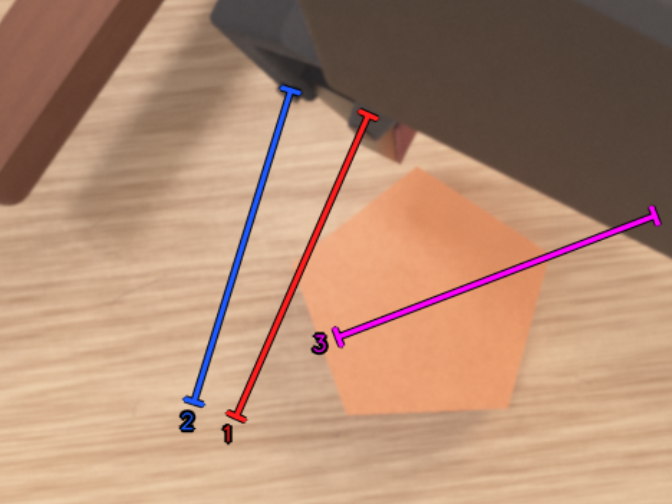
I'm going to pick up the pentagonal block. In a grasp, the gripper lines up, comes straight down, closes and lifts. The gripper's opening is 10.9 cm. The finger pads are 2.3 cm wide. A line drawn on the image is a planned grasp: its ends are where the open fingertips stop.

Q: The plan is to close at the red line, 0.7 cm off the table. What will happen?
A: It slips out as the fingers close.
